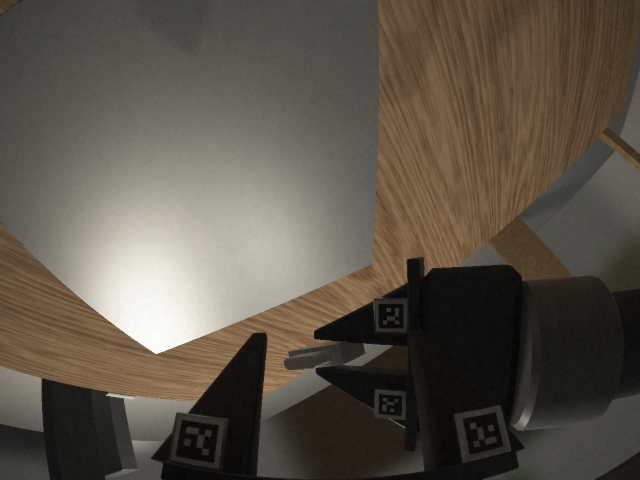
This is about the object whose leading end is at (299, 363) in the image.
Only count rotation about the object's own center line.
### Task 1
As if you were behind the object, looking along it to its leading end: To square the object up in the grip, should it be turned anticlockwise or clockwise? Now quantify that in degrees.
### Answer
16° anticlockwise
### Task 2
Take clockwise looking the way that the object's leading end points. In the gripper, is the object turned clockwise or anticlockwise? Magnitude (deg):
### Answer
16° clockwise
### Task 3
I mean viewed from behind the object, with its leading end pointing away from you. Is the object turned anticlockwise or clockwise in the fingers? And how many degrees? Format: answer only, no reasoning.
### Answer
16° clockwise
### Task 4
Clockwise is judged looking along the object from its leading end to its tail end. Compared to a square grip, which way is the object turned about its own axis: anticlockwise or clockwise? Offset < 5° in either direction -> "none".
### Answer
Anticlockwise
